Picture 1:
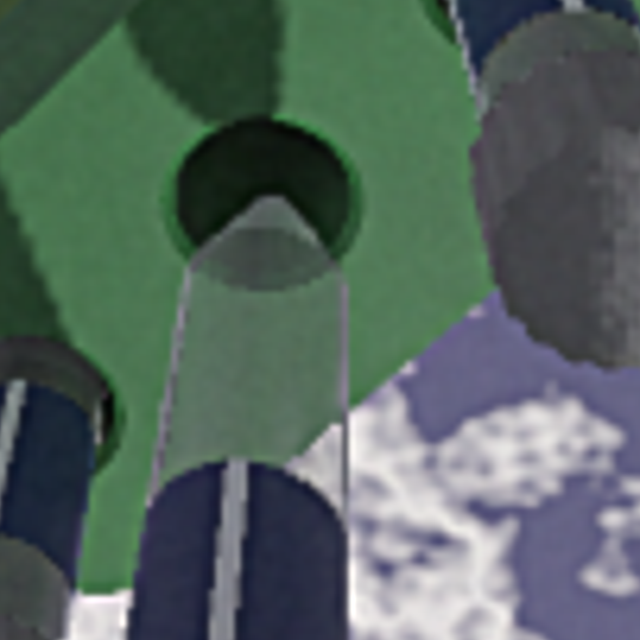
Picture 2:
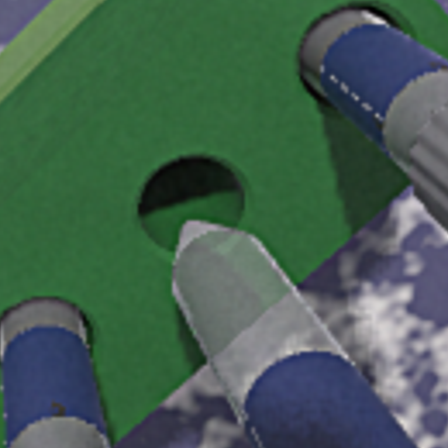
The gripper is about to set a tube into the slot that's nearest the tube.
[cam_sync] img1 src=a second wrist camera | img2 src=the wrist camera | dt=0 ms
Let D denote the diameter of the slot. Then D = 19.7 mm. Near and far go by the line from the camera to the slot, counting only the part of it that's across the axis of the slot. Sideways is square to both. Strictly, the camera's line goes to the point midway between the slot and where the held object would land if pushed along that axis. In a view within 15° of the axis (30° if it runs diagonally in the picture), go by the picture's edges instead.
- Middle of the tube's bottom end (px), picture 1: [272, 212]
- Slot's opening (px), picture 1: [262, 204]
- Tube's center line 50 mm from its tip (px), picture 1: [241, 582]
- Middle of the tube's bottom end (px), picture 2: [192, 230]
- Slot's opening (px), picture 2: [193, 209]
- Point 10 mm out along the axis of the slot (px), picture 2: [208, 238]
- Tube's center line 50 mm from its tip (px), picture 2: [320, 430]
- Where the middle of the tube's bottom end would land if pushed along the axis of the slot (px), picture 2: [186, 218]
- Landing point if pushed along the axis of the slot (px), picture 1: [272, 190]
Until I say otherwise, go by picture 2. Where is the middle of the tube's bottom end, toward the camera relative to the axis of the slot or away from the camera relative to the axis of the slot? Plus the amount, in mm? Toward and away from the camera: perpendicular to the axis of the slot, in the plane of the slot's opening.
Away, 1.0 mm
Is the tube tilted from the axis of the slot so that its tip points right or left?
Left
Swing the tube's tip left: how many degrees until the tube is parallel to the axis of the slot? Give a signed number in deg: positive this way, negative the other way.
-4
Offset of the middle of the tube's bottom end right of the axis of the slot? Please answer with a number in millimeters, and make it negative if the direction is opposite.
-1.8
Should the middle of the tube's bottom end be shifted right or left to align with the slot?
Right
